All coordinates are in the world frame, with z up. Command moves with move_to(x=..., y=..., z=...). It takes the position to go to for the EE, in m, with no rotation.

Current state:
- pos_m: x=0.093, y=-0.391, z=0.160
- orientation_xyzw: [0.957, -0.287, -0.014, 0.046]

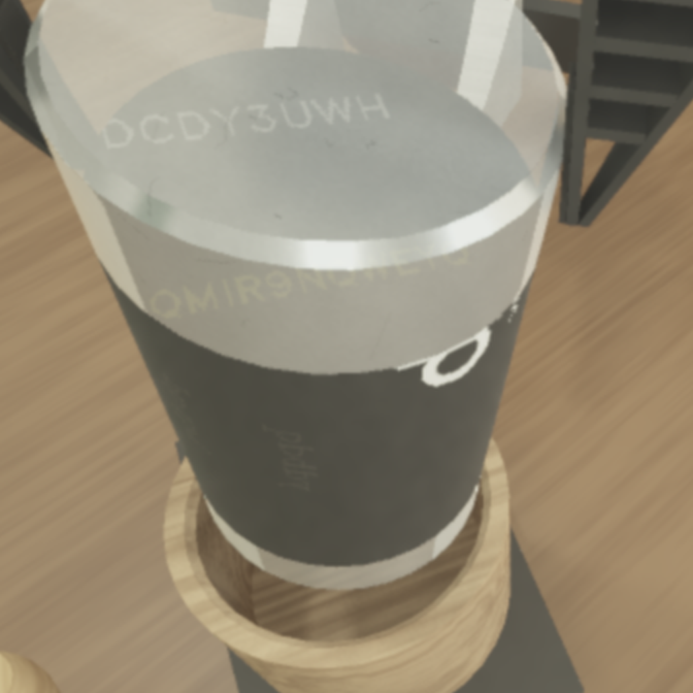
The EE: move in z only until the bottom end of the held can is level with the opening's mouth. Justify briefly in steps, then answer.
Now at x=0.093, y=-0.391, z=0.160
Move by x=0.000, y=0.000, z=-0.005
x: 0.093 + 0.000 = 0.093
y: -0.391 + 0.000 = -0.391
z: 0.160 - 0.005 = 0.155
=> move_to(x=0.093, y=-0.391, z=0.155)
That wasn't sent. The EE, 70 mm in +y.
move_to(x=0.093, y=-0.321, z=0.160)
